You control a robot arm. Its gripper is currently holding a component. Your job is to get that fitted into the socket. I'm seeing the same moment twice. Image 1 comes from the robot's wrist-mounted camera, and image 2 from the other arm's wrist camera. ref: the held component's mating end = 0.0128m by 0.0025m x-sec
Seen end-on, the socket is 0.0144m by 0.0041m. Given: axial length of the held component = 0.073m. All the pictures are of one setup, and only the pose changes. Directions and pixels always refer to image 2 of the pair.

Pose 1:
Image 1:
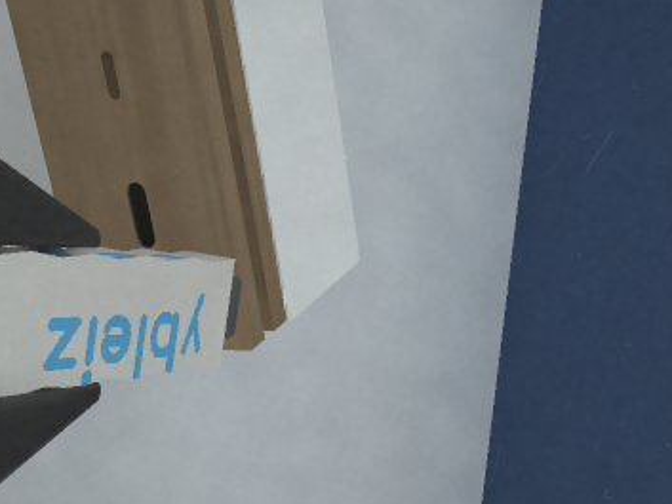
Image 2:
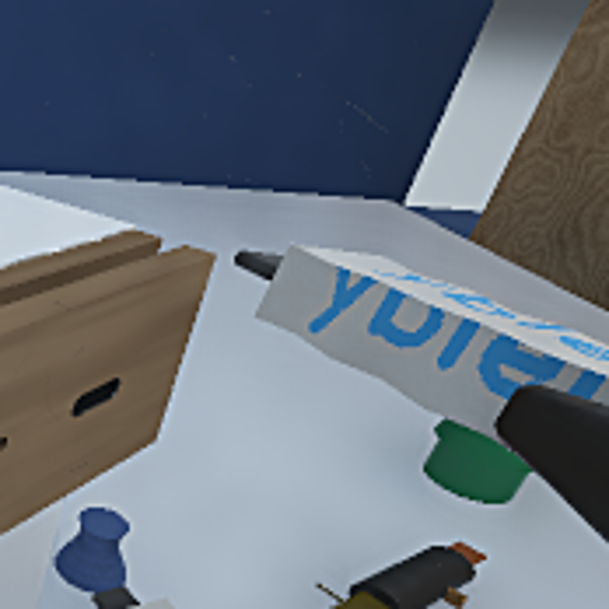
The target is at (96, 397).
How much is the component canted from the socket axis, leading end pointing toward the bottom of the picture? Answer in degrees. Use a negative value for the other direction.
-8
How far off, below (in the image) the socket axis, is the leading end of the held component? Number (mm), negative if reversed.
-31.3
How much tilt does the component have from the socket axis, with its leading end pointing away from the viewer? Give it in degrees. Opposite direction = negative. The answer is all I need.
18
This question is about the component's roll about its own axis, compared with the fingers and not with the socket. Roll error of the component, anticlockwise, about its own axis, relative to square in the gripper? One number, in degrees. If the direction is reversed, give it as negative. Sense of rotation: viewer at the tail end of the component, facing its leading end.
-9
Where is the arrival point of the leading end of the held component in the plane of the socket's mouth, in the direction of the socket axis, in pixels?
(184, 237)

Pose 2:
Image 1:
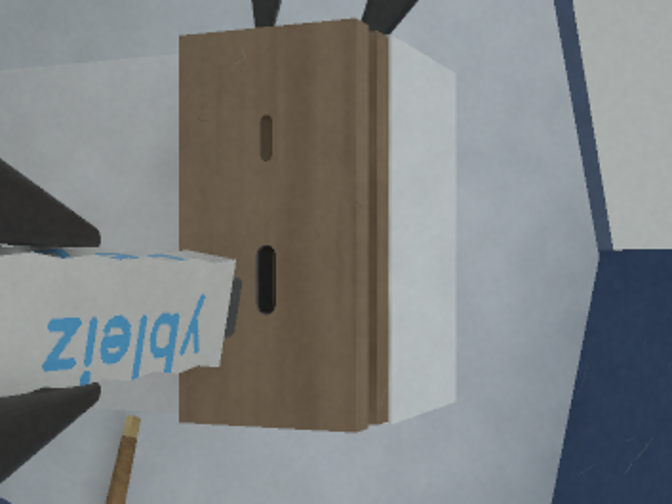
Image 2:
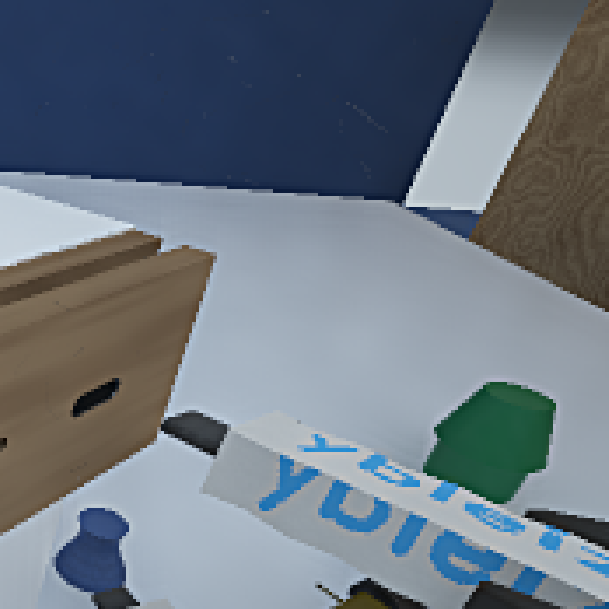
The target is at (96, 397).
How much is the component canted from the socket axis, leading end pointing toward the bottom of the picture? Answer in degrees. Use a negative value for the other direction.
0
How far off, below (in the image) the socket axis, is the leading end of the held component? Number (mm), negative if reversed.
-2.5
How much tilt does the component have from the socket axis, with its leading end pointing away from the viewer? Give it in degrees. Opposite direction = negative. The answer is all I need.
0
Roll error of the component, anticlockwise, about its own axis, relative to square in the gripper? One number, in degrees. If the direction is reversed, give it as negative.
-10
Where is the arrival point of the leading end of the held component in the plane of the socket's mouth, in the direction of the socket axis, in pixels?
(113, 389)
